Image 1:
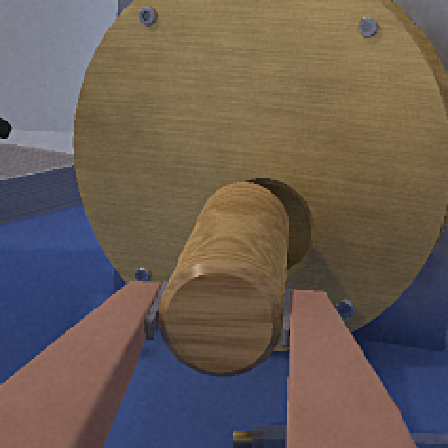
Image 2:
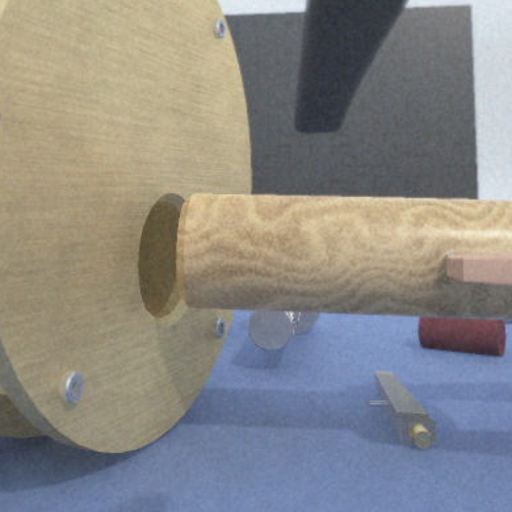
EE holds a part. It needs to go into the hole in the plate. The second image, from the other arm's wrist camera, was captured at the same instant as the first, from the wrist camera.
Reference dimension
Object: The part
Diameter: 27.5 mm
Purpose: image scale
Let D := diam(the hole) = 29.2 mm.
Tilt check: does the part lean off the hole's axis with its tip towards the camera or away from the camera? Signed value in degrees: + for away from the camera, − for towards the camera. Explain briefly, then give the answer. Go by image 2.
If it were straight, the part would be seen about 64° from end-on
It's seen about 81° from end-on
Its tail end leans 81 - 64 = 17° away from the camera, so its tip points towards the camera
Answer: -17

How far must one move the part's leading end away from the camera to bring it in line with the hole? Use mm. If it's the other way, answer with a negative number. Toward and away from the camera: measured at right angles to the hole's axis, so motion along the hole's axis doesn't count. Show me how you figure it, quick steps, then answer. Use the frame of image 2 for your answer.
Image 2: tip at (184, 249), hole at (171, 258)
Image 1: tip at (244, 224), hole at (265, 230)
Let g be the gap along the axis, d the offset away from image 2's camera, and s the offset downward in image 2
s ≈ -2.3 mm
In image 2 it looks 3.1 mm out along the axis: 0.89 g + 0.46 d = 3.1
In image 1 it looks 4.4 mm out along the axis: 0.41 g - 0.65 d + 0.63 s = 4.4
Solving: g = 6.1 mm, d = -5.1 mm
Answer: +5.1

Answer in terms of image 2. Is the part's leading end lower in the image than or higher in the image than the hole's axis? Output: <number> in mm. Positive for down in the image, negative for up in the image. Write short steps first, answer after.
Tip at (184, 249), hole at (171, 258)
Gap along the axis ≈ 6.1 mm
Pushed straight in, it lands at (162, 249)
Its miss has a component of 9.3 px up in the image
Scale that way ≈ 4.07 px/mm
Offset = 9.3 / 4.07 = 2.3 mm
Answer: -2.3

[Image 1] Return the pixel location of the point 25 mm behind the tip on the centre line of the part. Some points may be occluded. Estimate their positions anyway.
(238, 248)

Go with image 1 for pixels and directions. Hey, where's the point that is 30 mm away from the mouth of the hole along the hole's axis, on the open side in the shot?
(229, 254)

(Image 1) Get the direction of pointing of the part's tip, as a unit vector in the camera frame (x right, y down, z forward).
[0.00, -0.36, 0.93]

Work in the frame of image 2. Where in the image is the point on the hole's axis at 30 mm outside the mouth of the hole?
(283, 263)

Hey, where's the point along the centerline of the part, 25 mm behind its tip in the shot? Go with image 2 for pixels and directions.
(287, 252)

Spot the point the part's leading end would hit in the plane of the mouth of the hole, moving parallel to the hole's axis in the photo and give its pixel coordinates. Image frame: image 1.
(251, 219)
